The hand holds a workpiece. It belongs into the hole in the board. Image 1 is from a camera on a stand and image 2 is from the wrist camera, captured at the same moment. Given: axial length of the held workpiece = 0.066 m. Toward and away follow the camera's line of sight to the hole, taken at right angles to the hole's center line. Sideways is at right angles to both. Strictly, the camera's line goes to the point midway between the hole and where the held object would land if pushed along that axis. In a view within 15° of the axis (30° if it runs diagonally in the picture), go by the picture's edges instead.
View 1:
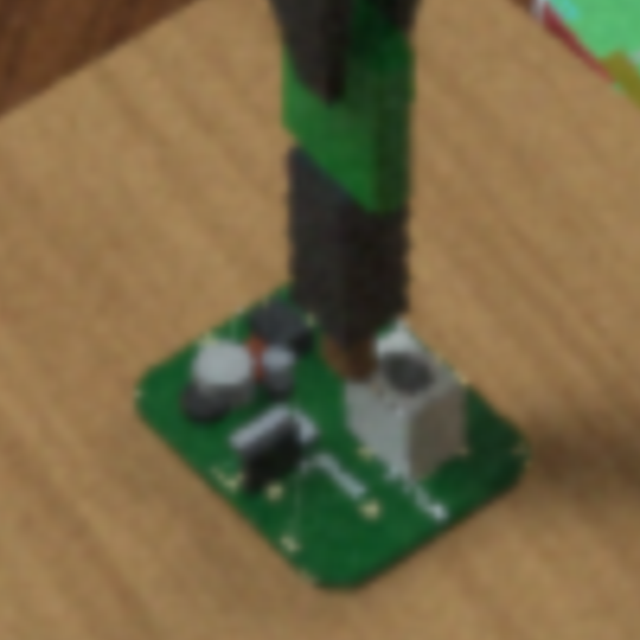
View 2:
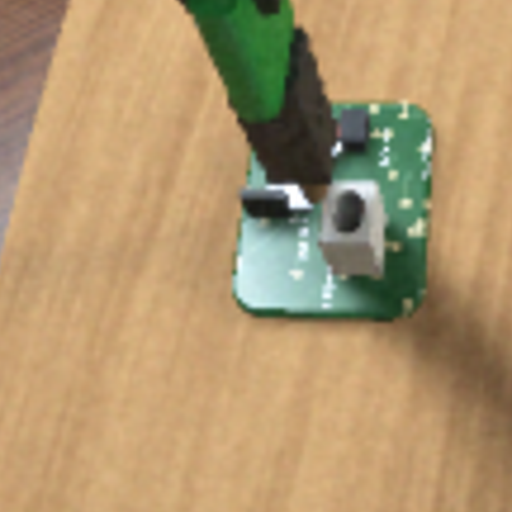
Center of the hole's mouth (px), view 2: (347, 211)
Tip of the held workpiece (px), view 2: (315, 184)
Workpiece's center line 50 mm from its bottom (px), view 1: (347, 106)
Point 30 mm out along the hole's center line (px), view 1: (398, 216)
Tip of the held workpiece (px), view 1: (350, 362)
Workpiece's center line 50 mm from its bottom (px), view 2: (251, 23)
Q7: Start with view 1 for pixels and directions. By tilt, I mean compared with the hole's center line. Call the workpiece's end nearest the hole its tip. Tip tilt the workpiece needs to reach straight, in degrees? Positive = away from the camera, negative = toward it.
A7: -2.3°
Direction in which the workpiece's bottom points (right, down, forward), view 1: [-0.02, 0.59, 0.81]
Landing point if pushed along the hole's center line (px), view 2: (318, 191)
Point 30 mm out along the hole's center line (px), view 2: (318, 121)
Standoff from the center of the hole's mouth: 2.7 mm
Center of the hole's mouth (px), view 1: (404, 371)
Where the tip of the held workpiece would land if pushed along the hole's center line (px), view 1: (350, 375)
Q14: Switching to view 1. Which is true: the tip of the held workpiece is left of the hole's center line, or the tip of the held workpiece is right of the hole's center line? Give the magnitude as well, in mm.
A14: Left, 6.9 mm
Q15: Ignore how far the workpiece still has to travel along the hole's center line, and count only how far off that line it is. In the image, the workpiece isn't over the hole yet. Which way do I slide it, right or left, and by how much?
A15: Right, 6.9 mm
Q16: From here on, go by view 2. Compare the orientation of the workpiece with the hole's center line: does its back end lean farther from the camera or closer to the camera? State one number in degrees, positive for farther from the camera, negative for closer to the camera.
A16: -2.4
